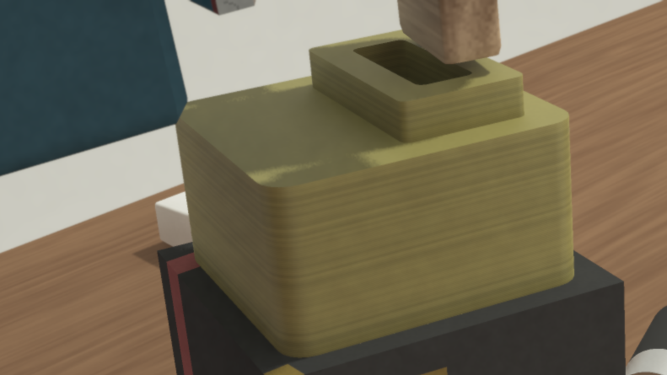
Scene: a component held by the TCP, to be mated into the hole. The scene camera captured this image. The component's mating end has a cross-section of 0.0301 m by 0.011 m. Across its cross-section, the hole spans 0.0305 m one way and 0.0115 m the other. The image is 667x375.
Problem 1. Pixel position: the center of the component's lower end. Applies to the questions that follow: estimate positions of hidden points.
(449, 42)

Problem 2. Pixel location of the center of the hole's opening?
(410, 61)

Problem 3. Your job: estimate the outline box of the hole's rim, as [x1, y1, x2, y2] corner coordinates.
[350, 39, 475, 86]

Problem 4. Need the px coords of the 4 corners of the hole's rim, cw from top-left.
(350, 49), (402, 39), (475, 73), (418, 86)

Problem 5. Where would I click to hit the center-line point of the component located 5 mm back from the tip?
(446, 16)

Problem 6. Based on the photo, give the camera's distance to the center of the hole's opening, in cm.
27.1 cm

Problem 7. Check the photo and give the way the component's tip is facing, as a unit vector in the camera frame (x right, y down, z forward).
[0.11, 0.92, 0.39]

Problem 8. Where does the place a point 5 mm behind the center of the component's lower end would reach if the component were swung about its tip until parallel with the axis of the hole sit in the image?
(447, 16)

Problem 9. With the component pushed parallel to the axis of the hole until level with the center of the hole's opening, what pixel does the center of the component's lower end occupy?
(450, 56)

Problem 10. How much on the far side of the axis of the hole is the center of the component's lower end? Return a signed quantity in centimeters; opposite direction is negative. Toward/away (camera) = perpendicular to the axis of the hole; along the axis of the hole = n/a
0.09

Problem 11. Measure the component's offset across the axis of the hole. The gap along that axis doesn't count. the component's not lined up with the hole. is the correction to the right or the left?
to the left

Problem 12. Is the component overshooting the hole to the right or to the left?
right

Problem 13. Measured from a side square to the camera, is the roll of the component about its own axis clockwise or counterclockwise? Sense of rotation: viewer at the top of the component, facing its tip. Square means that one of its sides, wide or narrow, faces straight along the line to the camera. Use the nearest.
Counterclockwise

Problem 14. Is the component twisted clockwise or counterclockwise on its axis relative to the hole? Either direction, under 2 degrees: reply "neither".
Clockwise

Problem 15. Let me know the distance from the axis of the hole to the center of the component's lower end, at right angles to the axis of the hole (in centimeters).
0.76 cm

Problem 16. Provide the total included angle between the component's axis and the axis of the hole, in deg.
2 degrees
